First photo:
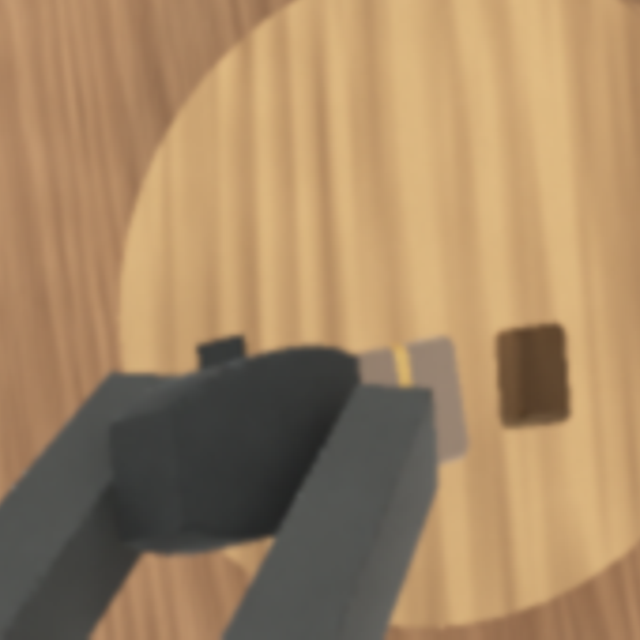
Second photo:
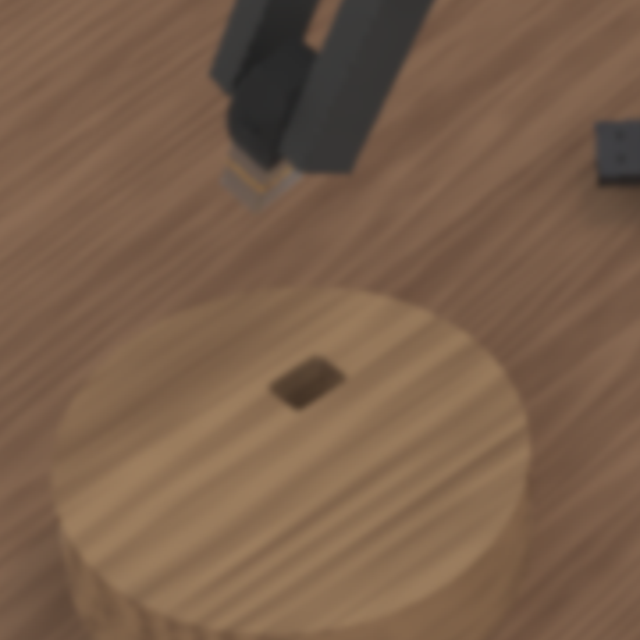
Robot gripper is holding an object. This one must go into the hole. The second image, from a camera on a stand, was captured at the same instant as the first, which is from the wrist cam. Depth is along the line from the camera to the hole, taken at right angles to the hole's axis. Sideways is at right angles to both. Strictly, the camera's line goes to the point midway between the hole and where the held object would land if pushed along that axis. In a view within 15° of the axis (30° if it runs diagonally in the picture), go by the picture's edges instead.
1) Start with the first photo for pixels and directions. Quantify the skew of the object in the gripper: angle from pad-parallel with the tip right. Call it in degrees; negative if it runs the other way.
+21
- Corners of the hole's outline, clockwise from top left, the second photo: x=264, y=386, x=316, y=352, x=350, y=378, x=297, y=413

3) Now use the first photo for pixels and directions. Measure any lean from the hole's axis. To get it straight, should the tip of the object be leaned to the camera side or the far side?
Lean it 19° to the far side.

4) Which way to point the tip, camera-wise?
Away from the camera.

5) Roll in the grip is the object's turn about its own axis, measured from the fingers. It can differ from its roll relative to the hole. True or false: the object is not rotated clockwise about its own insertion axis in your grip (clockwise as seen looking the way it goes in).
True

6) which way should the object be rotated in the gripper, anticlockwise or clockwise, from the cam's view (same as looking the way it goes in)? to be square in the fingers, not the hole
clockwise
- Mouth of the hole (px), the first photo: x=532, y=375
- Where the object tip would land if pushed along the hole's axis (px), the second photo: x=284, y=387

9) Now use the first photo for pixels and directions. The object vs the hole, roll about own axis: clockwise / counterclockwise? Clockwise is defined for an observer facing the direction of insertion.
Counterclockwise

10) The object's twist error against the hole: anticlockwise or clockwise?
The twist error is anticlockwise.
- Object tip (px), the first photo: x=427, y=402
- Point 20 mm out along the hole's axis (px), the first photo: x=485, y=402
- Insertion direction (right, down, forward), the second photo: [0.07, 0.65, 0.76]

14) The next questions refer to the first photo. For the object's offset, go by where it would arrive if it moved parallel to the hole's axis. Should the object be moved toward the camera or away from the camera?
away from the camera

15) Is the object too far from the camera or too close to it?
Too close to the camera, by 2.9 mm.
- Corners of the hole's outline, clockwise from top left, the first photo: x=494, y=330, x=564, y=321, x=572, y=421, x=500, y=430
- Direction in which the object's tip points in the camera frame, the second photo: [-0.15, 0.40, 0.90]
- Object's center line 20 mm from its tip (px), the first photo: x=268, y=443
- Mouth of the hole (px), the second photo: x=307, y=382
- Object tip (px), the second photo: x=261, y=179
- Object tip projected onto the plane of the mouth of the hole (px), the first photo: x=546, y=343
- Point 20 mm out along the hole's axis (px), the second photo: x=297, y=292

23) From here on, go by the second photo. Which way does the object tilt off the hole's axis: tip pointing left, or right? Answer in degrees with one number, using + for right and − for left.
-11

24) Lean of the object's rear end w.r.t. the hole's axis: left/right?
Right

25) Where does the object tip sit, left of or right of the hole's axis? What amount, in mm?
3.8 mm left

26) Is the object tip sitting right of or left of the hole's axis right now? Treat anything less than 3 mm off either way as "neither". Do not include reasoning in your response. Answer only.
Left
